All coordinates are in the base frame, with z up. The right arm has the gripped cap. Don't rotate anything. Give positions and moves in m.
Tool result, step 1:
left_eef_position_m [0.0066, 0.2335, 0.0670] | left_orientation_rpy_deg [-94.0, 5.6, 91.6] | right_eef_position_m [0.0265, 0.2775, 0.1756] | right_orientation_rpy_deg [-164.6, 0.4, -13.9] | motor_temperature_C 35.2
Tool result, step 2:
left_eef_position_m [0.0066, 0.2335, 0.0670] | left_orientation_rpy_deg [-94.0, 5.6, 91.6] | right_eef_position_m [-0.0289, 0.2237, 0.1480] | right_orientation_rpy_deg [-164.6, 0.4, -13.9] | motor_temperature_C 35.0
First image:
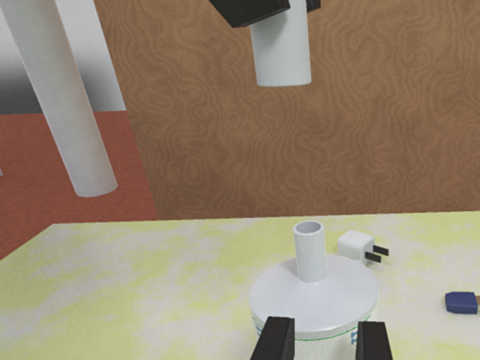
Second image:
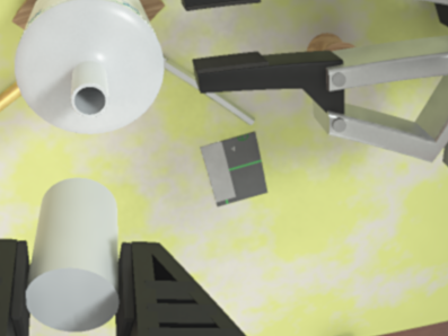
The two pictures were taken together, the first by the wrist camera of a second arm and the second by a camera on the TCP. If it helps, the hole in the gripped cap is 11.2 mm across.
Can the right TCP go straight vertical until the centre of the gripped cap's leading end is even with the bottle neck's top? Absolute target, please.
[-0.0289, 0.2237, 0.1033]
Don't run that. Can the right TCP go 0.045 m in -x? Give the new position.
[-0.0739, 0.2237, 0.1480]
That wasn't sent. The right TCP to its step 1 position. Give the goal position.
[0.0265, 0.2775, 0.1756]
